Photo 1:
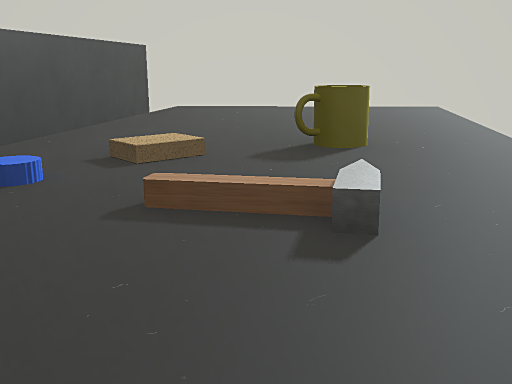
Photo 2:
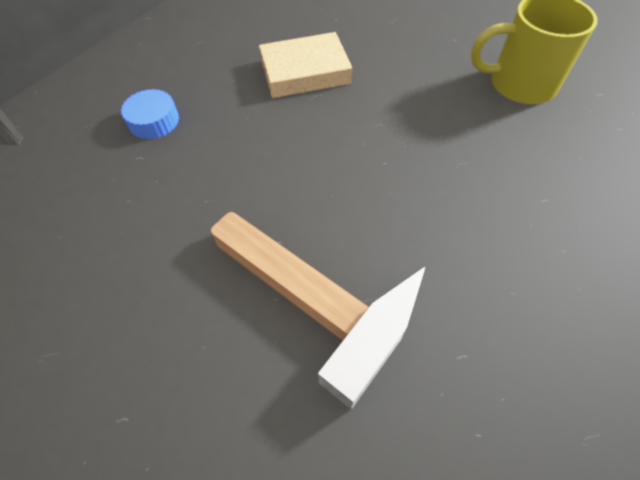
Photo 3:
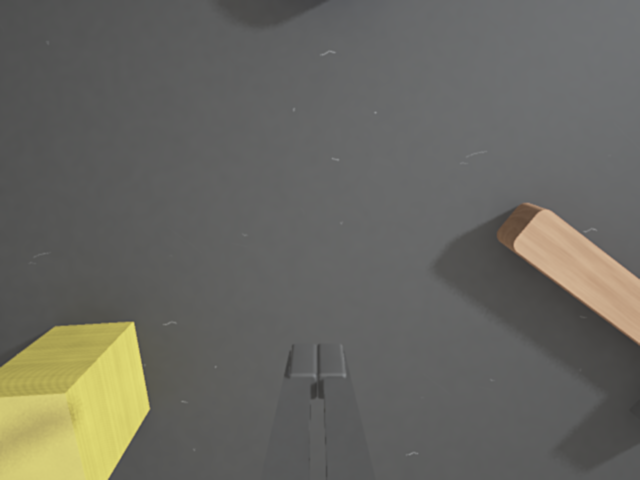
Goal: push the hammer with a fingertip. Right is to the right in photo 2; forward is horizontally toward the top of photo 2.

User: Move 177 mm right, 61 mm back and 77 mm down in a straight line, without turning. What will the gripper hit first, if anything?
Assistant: Nothing
